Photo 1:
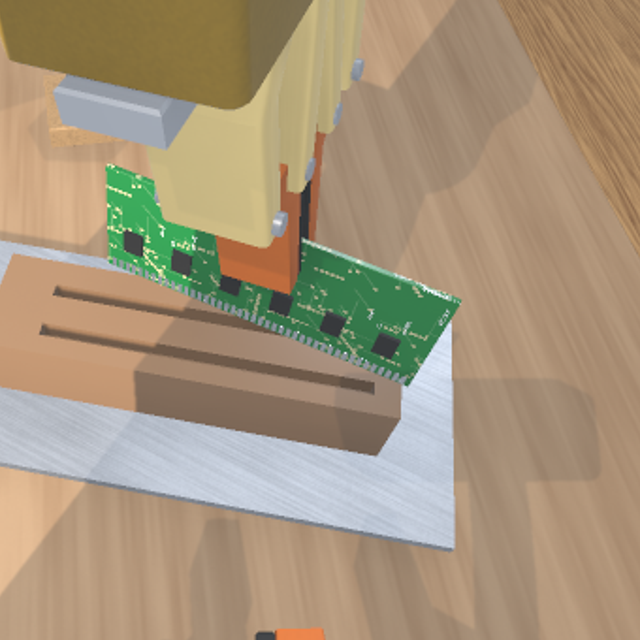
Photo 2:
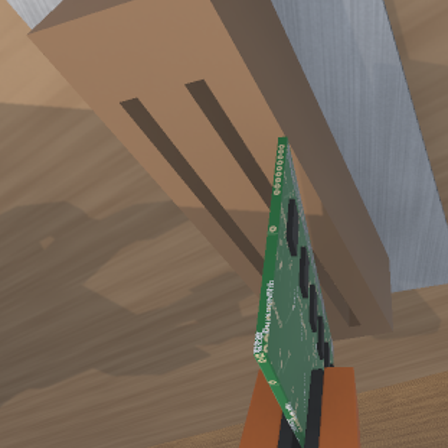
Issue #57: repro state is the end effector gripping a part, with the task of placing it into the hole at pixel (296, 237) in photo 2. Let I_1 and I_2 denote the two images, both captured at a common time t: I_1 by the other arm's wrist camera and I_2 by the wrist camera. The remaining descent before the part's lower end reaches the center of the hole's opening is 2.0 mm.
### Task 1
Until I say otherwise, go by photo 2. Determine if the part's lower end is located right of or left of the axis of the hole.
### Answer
right
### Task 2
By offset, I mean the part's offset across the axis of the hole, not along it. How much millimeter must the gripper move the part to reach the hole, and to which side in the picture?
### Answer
4.7 mm to the left
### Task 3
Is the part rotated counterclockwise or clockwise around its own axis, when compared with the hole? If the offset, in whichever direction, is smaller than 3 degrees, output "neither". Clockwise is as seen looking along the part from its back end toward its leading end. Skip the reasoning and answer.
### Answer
clockwise
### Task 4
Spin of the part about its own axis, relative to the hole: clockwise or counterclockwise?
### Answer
clockwise
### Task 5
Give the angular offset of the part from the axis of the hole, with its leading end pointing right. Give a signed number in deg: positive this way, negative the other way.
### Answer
-3
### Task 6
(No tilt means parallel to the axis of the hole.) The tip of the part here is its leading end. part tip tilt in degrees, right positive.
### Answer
-3
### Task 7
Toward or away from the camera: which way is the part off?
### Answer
Away from the camera
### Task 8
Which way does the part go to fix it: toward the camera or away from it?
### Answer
Toward the camera, 9.9 mm.
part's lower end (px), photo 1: (253, 320)
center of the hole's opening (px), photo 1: (213, 318)
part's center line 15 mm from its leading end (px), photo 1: (261, 288)
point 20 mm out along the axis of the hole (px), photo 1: (218, 276)
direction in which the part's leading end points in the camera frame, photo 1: [-0.09, 0.59, 0.80]
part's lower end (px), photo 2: (313, 270)
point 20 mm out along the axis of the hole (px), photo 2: (287, 320)
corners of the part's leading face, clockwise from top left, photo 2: (280, 145), (289, 144), (332, 343), (327, 344)
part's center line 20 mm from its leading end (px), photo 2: (311, 353)
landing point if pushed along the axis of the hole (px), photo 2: (314, 263)
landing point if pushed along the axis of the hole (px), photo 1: (252, 324)
